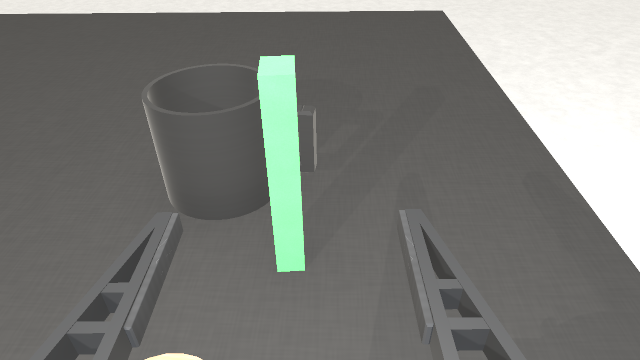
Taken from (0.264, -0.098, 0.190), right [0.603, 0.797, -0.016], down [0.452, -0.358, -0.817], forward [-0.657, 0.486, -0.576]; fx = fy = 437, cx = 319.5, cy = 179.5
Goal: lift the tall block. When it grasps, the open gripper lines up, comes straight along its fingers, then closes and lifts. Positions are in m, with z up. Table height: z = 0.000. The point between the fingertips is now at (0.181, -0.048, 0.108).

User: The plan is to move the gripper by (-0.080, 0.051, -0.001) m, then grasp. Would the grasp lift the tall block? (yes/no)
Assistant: yes

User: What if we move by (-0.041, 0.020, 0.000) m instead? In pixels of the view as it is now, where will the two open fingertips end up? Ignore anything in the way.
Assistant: (188, 142) and (355, 139)

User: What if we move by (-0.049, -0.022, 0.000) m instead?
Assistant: (61, 173) and (246, 170)

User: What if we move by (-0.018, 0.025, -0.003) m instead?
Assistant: (230, 172) and (410, 169)

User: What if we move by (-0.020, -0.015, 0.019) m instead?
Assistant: (89, 152) and (312, 149)

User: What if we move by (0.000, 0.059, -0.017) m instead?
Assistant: (339, 192) and (505, 190)

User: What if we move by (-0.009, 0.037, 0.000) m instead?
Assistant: (273, 164) and (455, 162)

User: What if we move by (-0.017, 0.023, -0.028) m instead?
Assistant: (237, 229) and (402, 227)

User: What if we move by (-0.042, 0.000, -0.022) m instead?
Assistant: (149, 208) and (312, 206)
